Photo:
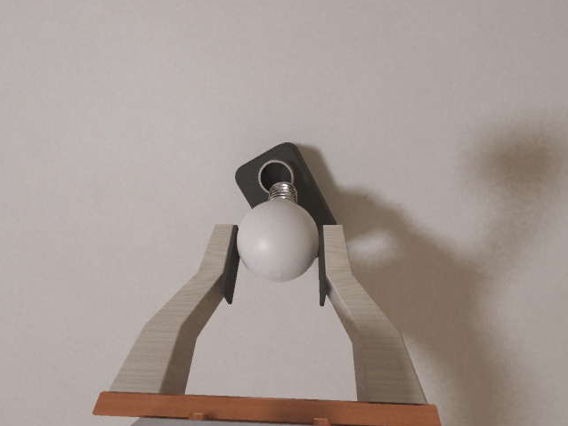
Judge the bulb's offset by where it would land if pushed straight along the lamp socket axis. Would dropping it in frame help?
No
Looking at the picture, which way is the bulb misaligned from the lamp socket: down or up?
Down
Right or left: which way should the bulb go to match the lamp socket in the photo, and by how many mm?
Left, 4.8 mm
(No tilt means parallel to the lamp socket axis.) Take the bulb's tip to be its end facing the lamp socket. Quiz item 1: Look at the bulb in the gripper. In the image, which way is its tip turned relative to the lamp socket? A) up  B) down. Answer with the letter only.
A
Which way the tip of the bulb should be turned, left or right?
It should be turned to the right.
